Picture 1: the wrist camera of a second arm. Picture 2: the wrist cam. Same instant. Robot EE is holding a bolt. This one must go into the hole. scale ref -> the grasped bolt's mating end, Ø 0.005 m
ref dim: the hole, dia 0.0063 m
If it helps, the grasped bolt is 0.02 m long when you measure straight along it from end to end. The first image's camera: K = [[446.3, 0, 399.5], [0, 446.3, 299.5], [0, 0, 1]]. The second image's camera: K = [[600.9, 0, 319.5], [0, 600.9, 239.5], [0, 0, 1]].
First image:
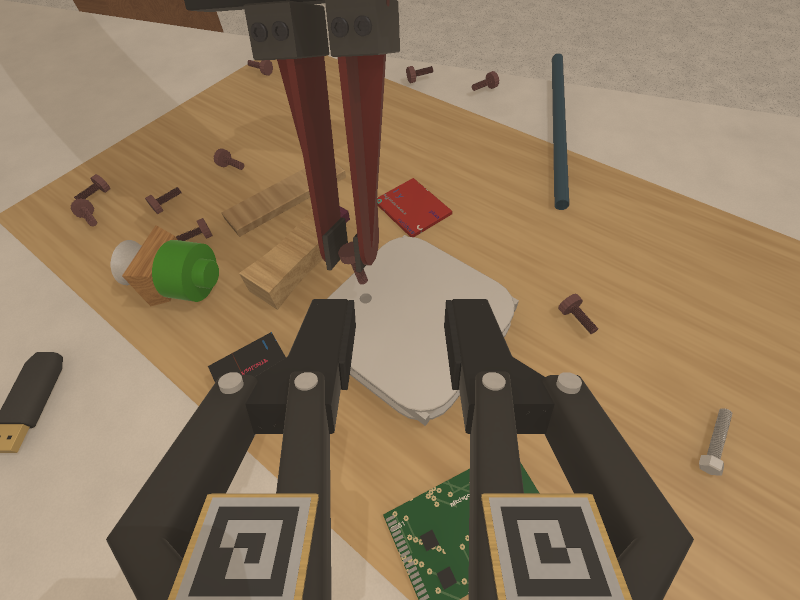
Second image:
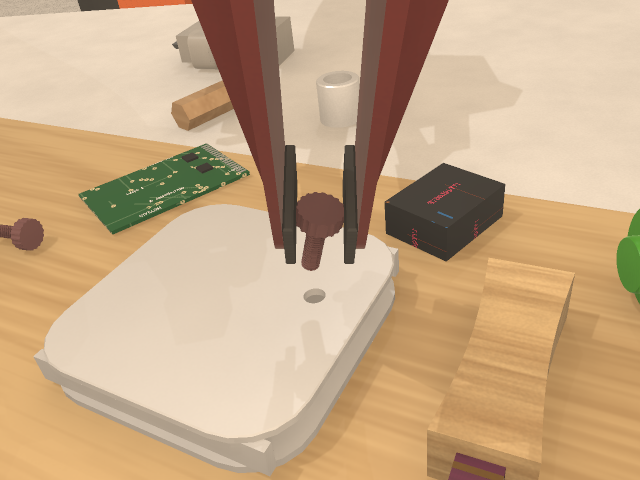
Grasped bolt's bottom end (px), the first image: (363, 281)
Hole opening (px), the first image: (365, 298)
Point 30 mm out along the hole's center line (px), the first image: (358, 261)
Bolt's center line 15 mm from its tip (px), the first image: (353, 258)
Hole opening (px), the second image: (314, 295)
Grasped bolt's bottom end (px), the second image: (310, 264)
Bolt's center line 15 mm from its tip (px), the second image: (318, 224)
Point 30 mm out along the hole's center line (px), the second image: (301, 205)
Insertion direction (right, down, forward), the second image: [0.10, 0.81, 0.58]
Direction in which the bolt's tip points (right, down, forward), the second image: [-0.14, 0.69, 0.71]
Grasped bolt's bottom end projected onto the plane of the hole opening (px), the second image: (315, 299)
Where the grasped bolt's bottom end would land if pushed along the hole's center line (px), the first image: (366, 295)

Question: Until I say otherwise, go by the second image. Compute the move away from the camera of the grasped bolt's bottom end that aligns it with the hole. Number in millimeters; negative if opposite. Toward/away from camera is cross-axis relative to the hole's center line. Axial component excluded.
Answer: 2

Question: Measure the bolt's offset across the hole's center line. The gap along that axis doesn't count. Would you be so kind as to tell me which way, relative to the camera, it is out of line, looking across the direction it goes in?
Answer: Toward the camera

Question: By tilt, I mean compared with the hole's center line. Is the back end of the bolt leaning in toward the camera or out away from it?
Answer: toward

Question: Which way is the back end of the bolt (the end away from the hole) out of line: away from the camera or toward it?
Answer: Toward it

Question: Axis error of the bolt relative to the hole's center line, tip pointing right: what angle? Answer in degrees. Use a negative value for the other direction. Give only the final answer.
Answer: -13
